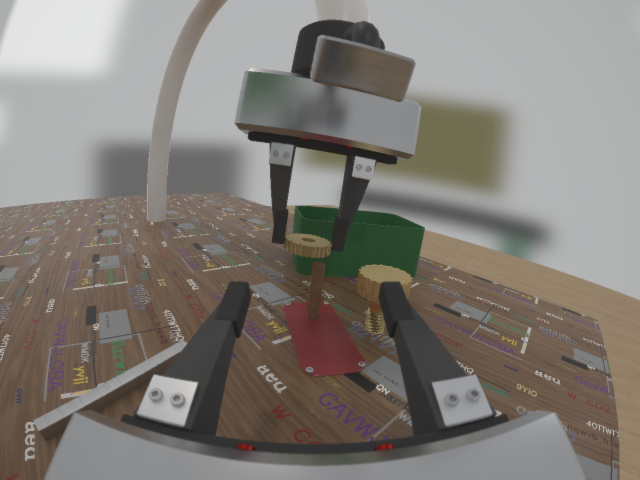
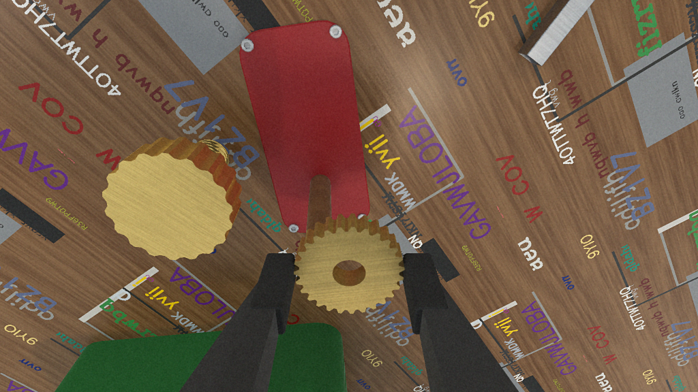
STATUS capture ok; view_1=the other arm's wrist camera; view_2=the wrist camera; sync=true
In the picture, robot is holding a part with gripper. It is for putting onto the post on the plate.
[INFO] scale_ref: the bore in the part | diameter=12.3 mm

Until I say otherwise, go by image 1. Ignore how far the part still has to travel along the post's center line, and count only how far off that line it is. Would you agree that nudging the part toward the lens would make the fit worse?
Yes
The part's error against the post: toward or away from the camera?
Toward
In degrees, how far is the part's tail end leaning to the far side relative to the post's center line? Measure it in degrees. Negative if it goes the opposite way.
0
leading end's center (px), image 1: [306, 249]
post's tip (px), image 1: [318, 263]
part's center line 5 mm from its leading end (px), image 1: [307, 244]
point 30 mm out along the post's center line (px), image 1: [322, 230]
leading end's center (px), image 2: [349, 258]
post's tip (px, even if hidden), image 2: [318, 240]
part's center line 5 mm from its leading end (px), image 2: [349, 266]
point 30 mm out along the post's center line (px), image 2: [317, 291]
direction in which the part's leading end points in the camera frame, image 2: [0.00, -0.47, 0.89]
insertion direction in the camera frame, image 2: [-0.06, -0.47, 0.88]
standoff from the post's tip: 12.0 mm
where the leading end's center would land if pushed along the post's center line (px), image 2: [347, 240]
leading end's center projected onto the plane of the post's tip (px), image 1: [305, 262]
